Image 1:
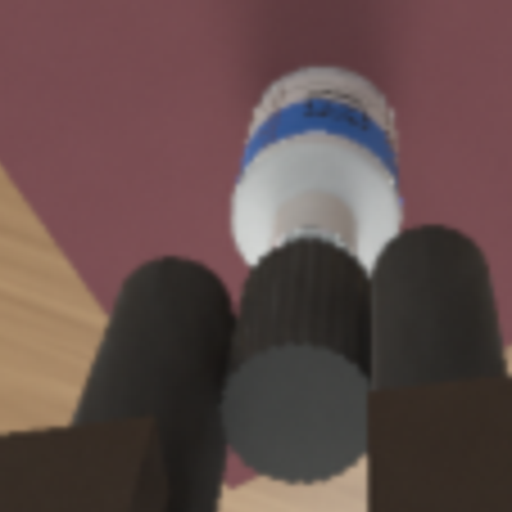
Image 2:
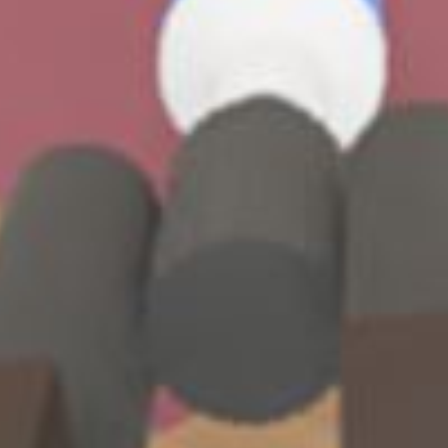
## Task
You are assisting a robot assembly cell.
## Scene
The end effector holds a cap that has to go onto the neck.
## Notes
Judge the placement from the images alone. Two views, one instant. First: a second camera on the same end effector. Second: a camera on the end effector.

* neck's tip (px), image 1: (311, 269)
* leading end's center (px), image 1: (309, 301)
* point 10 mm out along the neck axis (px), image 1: (308, 303)
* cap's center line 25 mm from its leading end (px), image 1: (300, 402)
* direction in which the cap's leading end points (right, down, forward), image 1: [0.03, -0.31, 0.95]
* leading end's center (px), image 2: (260, 180)
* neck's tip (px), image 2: (265, 137)
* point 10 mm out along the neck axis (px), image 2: (261, 182)
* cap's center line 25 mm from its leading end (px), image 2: (248, 316)
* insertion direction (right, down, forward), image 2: [0.03, -0.31, 0.95]
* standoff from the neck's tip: 9.5 mm
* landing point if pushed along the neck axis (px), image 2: (264, 137)
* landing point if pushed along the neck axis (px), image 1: (312, 269)
